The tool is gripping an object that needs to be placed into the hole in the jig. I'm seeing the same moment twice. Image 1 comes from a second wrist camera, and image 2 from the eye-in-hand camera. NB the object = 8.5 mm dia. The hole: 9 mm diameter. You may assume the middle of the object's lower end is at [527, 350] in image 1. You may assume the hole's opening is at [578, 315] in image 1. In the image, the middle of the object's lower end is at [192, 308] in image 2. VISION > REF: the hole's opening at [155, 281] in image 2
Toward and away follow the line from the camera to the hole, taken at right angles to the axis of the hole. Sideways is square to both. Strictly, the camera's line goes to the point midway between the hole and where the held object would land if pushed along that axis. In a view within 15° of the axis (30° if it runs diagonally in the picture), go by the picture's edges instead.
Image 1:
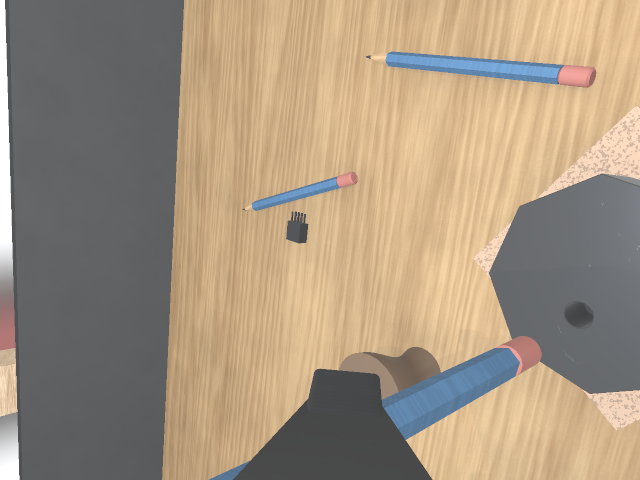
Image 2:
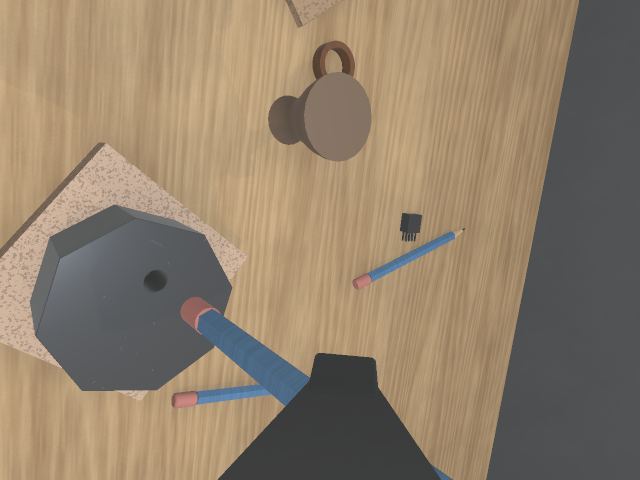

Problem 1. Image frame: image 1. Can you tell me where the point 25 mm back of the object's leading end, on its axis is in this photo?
[481, 373]
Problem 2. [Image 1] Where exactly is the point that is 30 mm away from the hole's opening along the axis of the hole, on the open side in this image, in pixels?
[544, 332]
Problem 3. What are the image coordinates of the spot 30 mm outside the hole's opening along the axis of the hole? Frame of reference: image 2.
[180, 304]
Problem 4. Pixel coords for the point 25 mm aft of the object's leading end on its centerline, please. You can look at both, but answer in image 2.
[227, 336]
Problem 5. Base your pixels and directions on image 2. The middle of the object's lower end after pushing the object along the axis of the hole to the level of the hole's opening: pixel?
[155, 274]
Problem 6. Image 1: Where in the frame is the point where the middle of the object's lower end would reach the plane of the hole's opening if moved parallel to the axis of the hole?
[577, 322]
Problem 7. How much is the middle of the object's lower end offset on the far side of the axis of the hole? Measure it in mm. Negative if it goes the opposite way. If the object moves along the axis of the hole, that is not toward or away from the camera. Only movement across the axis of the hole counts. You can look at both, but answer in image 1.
1.8
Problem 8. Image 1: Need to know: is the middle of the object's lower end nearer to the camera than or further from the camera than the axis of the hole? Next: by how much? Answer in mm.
1.8 mm further
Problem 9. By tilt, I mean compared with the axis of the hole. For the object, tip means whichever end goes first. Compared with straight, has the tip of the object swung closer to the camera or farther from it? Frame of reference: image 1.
closer
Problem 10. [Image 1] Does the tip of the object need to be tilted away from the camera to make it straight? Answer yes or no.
yes
